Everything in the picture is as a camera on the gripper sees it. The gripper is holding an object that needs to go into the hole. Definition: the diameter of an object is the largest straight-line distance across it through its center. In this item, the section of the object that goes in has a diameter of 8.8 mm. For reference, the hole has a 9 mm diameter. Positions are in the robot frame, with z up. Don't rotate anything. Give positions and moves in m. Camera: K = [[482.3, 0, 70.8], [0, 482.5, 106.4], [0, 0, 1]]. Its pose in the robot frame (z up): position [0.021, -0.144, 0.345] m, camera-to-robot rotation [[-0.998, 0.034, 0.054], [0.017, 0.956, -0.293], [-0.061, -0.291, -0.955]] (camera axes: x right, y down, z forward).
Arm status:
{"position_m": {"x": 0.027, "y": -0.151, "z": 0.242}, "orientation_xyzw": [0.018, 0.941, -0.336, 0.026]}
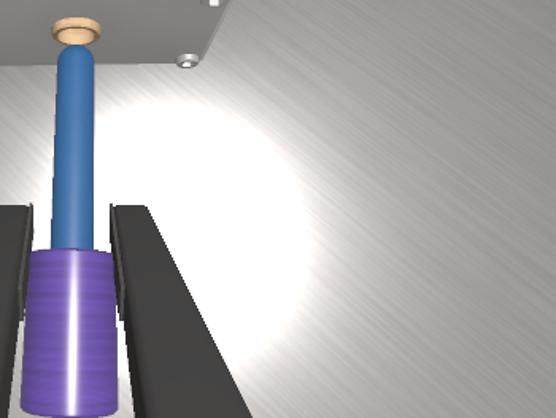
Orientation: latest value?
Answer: [0.018, 0.941, -0.336, 0.026]
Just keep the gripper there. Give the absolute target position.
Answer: {"x": 0.027, "y": -0.151, "z": 0.242}
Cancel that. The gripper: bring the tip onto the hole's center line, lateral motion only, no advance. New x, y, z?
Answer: {"x": 0.027, "y": -0.151, "z": 0.242}
